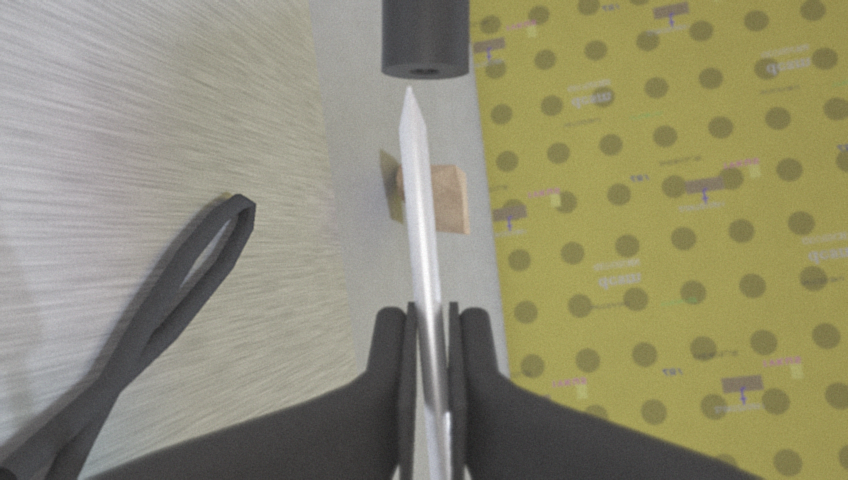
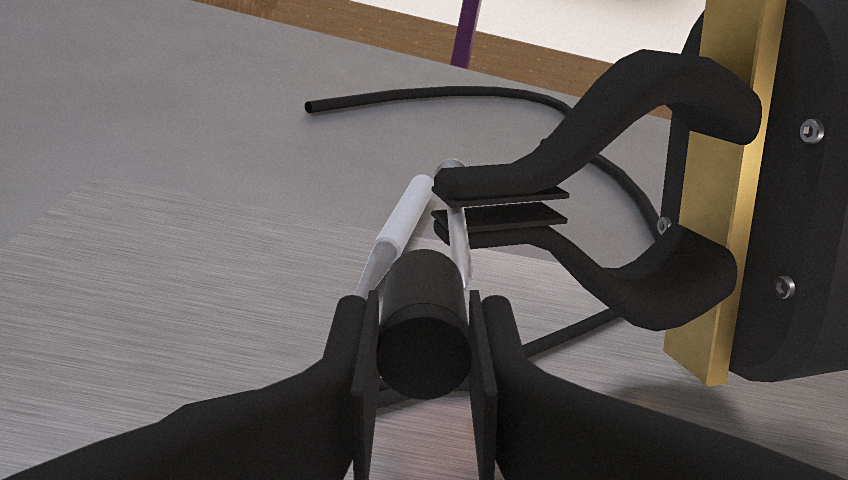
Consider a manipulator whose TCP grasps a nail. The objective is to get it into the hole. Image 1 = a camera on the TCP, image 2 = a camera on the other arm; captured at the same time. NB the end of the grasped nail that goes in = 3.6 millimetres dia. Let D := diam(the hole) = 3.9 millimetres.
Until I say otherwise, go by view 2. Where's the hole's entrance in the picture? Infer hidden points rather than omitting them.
(423, 285)
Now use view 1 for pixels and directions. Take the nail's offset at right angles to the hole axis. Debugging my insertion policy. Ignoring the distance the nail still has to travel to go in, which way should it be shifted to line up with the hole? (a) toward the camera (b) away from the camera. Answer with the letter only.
b
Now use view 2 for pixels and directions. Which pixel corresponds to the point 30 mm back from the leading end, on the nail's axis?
(456, 218)
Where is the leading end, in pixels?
(464, 288)
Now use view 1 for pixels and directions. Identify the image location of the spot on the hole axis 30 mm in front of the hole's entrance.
(424, 283)
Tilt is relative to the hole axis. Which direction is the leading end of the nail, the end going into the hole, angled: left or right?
left
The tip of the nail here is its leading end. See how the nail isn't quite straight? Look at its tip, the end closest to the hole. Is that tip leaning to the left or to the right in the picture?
Left
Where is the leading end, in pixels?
(409, 87)
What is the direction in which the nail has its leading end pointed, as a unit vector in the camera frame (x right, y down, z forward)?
[-0.09, -1.00, -0.04]
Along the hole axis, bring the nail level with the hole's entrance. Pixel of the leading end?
(409, 62)
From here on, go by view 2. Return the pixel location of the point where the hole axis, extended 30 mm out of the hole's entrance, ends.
(423, 227)
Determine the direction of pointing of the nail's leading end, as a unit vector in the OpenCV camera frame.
[0.00, 0.42, -0.91]
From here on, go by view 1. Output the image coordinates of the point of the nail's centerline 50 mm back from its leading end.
(442, 459)
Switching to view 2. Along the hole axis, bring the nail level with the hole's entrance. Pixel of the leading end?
(465, 296)
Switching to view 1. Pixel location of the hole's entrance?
(425, 72)
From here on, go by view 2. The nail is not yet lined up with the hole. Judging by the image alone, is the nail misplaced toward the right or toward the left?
Toward the right
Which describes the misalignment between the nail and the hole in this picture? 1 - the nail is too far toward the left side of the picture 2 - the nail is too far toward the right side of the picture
2
